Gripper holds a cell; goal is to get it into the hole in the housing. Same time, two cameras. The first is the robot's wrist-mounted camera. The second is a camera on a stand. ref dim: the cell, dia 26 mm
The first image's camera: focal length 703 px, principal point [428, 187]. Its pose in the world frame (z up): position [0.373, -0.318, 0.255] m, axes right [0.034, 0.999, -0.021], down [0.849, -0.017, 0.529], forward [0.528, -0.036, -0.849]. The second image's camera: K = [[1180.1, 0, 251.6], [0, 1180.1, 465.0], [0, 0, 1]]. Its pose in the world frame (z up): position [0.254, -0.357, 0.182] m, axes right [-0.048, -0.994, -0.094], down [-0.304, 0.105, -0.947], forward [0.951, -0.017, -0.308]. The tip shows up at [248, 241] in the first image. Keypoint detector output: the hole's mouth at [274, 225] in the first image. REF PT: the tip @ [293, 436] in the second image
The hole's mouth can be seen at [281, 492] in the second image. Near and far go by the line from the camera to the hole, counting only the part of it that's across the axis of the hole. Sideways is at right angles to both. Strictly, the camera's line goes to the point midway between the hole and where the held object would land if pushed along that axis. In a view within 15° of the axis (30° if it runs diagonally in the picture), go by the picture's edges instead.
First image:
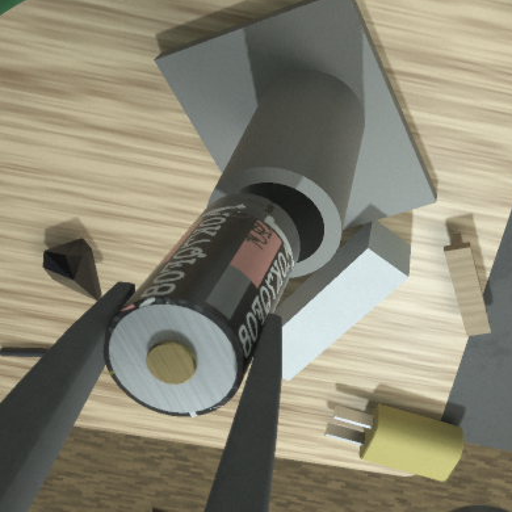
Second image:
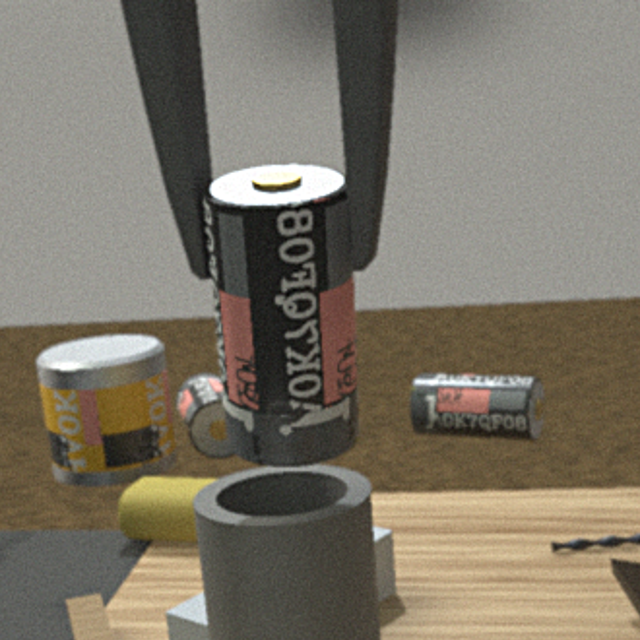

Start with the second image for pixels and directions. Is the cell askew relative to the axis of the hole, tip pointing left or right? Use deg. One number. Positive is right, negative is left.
-1
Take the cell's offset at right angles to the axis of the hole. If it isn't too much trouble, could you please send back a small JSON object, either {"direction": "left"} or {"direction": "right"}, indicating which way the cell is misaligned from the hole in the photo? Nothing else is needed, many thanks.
{"direction": "right"}
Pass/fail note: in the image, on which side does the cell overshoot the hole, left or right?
Right
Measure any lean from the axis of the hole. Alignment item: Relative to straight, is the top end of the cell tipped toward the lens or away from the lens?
The top end is tipped 11° toward the lens.
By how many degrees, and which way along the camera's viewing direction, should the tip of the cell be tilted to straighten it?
11° toward the camera
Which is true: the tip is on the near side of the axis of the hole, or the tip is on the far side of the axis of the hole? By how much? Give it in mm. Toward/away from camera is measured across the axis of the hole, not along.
Near side, 4.1 mm
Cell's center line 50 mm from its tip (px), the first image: [173, 360]
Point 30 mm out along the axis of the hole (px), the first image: [247, 300]
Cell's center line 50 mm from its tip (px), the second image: [276, 184]
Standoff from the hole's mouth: 12.8 mm
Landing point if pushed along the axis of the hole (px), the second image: [298, 498]
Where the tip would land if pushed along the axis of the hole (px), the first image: [260, 212]
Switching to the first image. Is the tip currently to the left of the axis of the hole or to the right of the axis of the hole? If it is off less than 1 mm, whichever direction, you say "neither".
Left
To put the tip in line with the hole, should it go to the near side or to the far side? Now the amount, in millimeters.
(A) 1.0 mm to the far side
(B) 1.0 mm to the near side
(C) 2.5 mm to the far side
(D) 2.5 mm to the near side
C
